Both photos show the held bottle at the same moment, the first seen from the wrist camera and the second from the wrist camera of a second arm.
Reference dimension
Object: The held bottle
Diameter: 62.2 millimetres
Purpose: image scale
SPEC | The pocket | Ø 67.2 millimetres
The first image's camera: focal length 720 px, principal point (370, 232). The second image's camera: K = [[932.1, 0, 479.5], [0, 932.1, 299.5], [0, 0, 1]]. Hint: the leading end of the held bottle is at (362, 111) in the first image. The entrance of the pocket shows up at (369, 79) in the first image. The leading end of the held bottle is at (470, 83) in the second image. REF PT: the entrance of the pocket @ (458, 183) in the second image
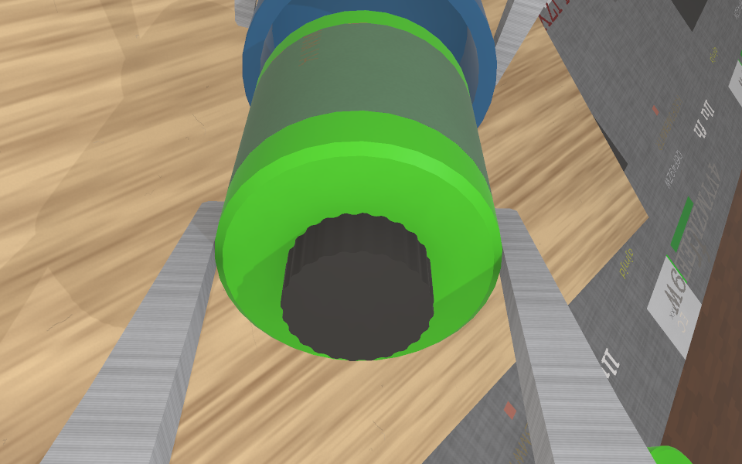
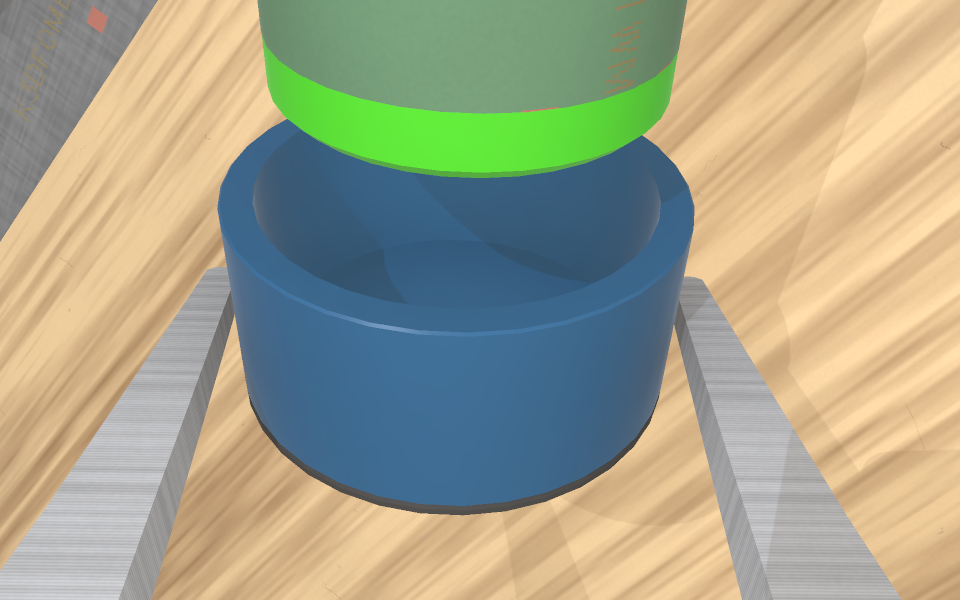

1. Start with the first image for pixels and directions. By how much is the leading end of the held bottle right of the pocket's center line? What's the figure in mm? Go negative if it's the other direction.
-2

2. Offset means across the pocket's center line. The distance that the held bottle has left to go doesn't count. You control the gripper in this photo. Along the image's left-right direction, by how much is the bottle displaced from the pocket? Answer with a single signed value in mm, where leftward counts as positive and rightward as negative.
+2 mm

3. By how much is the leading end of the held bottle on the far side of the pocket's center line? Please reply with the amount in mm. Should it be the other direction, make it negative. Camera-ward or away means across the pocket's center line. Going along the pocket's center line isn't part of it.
2

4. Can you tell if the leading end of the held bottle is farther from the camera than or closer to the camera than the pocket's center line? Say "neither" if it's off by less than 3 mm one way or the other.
neither

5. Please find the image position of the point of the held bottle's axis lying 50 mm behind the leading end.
(359, 215)

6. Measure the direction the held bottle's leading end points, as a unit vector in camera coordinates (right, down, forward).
[0.00, -0.62, 0.78]

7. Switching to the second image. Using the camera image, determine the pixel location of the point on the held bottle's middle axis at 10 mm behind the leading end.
(471, 22)

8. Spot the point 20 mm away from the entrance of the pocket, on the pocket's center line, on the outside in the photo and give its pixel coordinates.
(460, 71)

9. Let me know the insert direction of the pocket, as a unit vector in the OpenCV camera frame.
[-0.03, 0.79, 0.61]

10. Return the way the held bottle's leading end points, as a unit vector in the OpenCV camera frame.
[-0.03, 0.79, 0.61]

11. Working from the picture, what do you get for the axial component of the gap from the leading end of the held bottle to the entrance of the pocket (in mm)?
17 mm

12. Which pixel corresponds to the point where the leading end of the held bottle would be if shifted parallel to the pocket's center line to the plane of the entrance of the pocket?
(467, 177)

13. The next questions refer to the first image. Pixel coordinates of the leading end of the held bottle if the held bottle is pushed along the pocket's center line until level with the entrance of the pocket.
(362, 84)

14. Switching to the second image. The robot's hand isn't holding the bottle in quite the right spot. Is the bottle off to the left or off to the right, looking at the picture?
It's off to the right.

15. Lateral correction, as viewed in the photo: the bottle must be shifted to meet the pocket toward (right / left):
Left
